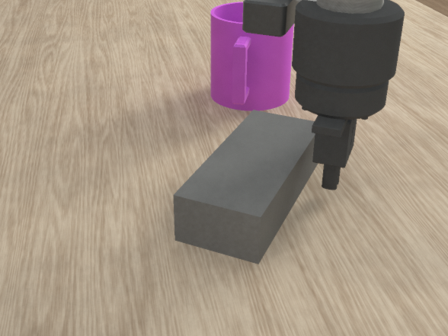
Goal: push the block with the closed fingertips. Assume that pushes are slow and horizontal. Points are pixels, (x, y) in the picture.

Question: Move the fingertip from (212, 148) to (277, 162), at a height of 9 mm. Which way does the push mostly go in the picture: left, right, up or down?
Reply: right

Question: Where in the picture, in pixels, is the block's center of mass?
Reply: (255, 176)

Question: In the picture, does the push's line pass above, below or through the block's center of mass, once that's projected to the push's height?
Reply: Above it

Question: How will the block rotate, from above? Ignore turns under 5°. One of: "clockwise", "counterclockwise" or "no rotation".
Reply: clockwise
